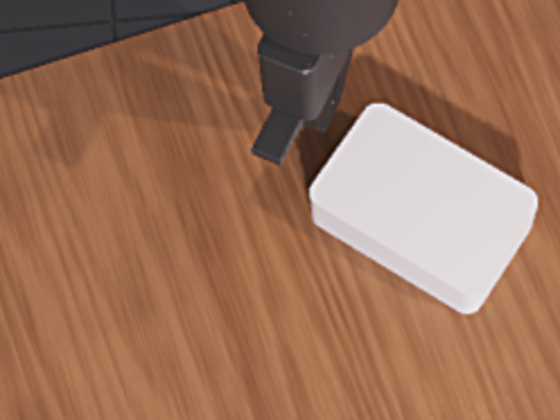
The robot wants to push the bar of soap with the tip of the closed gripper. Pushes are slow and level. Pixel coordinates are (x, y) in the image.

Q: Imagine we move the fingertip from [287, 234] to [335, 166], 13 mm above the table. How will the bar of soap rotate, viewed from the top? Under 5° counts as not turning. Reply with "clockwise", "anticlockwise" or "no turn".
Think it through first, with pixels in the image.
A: In the image, it goes mostly up.
The center of mass is at [422, 207].
The push's line passes left of the center of mass.
Pushing up, left of the center of mass, turns it clockwise.
Answer: clockwise
